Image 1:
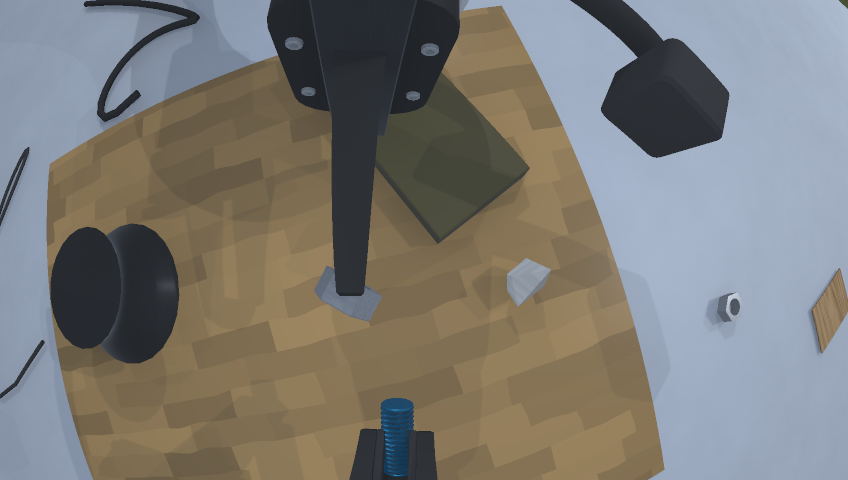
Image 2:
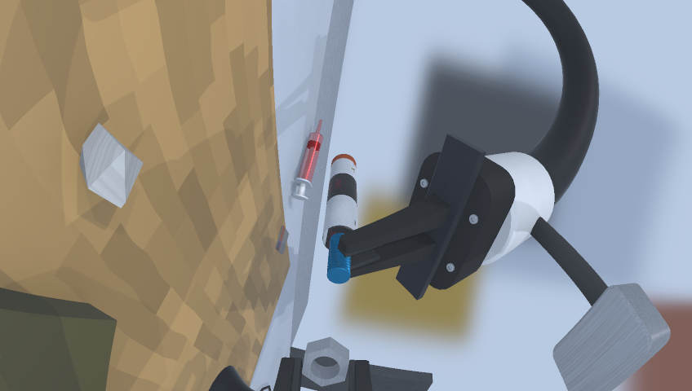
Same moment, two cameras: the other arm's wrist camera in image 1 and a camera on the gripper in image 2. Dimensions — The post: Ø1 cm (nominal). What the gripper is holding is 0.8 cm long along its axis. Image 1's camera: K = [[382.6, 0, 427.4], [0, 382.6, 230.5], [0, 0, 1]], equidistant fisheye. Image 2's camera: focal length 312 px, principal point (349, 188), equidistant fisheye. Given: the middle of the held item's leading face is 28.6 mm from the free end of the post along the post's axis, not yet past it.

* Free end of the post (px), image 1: (397, 403)
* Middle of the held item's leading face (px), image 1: (340, 306)
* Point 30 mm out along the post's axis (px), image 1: (397, 304)
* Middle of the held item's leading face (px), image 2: (326, 355)
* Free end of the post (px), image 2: (338, 276)
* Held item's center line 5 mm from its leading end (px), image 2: (325, 362)
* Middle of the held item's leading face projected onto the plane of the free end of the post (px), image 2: (330, 300)
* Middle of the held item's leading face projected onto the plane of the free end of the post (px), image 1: (342, 398)
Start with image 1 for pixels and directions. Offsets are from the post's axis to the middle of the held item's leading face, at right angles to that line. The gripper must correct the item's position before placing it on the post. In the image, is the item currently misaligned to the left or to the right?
To the left
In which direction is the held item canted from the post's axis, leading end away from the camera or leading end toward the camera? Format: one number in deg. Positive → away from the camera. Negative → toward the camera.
-1
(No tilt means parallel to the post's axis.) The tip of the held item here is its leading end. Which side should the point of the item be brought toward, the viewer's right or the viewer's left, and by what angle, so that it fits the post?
The viewer's right, 27°
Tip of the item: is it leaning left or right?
Left.
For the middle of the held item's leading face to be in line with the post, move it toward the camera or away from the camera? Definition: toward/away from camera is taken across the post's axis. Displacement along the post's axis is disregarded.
Toward
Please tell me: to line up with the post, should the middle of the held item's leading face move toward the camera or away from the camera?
Toward
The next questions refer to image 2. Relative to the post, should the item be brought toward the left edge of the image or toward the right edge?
It should be brought toward the right edge.
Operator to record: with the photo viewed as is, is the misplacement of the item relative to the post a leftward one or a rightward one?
Leftward
